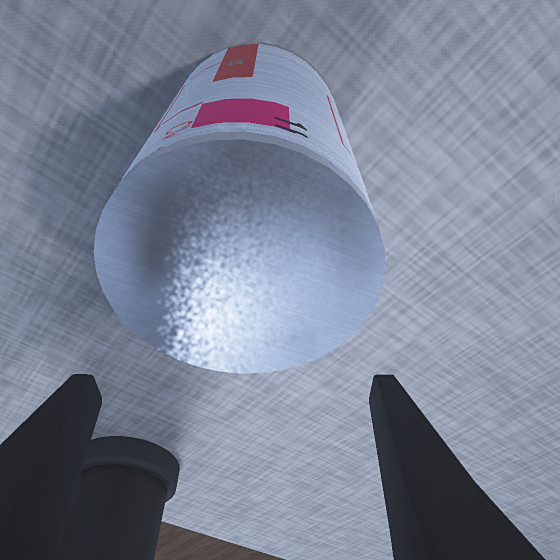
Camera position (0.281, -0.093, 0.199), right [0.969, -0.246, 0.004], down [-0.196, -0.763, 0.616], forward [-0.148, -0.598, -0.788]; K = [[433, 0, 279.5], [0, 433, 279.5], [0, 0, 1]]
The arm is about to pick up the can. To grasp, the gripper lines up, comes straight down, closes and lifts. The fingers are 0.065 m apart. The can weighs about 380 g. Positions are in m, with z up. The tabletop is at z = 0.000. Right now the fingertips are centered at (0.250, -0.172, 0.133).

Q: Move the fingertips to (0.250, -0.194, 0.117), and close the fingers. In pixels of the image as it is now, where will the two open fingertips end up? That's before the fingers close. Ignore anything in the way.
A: (152, 388) and (370, 388)

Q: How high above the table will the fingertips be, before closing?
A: 0.117 m

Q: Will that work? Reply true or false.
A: false
